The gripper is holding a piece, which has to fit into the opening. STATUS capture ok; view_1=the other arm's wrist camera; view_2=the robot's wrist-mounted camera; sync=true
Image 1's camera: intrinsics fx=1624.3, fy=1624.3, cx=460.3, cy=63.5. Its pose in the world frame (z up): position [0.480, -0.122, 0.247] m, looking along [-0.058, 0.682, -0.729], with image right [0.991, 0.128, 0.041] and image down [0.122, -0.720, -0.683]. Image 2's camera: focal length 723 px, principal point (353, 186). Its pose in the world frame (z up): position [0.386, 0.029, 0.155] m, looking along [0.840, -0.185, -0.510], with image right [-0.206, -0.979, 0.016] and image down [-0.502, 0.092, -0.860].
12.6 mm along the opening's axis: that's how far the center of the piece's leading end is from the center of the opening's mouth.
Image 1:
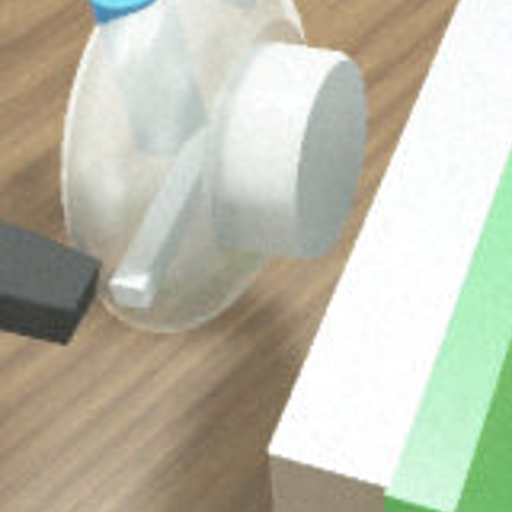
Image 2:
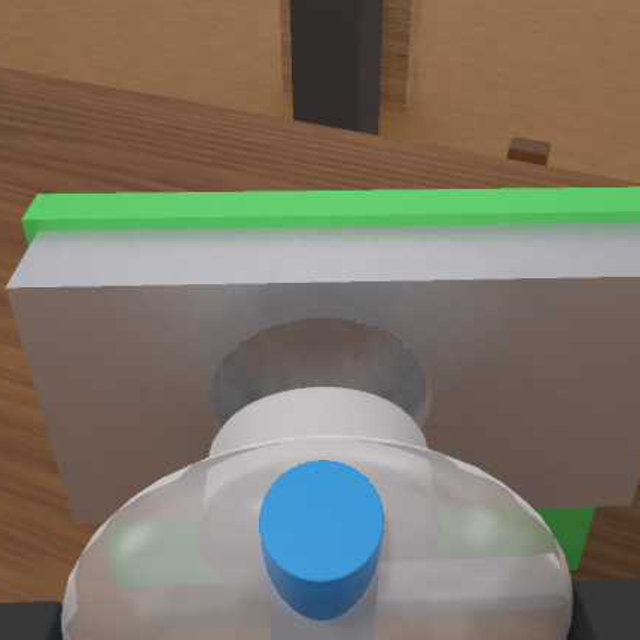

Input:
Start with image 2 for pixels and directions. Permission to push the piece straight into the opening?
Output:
Not yet. Swing the piece's back end 7° nearer to the camera, pivoting on its leading end. Move the piece 5 mm further from the camera. Then push it straight in.
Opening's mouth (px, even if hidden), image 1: (418, 202)
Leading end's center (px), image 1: (332, 157)
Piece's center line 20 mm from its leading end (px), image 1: (199, 135)
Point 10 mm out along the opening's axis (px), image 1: (350, 184)
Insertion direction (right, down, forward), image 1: [0.96, 0.23, -0.16]
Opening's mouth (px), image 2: (320, 402)
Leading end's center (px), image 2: (319, 450)
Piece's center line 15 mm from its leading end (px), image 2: (321, 563)
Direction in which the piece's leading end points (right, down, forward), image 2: [-0.05, -0.61, 0.79]
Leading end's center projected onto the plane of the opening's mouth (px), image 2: (318, 381)
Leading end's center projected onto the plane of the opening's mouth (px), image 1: (419, 180)

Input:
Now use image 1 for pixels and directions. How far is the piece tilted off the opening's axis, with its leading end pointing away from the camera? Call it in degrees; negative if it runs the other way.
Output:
-5
